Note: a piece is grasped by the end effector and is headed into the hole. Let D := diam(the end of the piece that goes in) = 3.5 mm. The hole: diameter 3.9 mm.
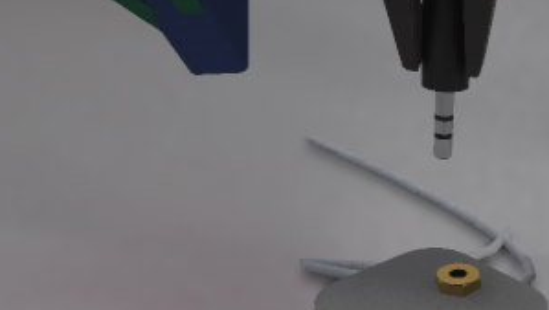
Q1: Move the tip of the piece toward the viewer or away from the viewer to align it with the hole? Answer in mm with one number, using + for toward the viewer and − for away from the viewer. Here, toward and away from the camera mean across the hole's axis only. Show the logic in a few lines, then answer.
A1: Tip at (442, 157), hole at (458, 273)
Gap along the axis ≈ 26.3 mm
Pushed straight in, it lands at (446, 277)
Its miss has a component of 3.5 px toward the viewer
Scale that way ≈ 2.37 px/mm
Offset = 3.5 / 2.37 = 1.5 mm
Answer: -1.5

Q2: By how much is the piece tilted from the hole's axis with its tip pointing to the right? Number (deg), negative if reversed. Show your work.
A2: Tip at (442, 157)
20 mm back along its center line: (446, 52)
If it were straight, that would be at (439, 51)
The difference has a component of 6.7 px to the right
At about 5.62 px/mm, that's 6.7 / 5.62 = 1.2 mm
Its upper end leans asin(1.2 / 20) = 3° that way, so its tip points to the left
Answer: -3
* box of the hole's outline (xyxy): [448, 269, 467, 278]
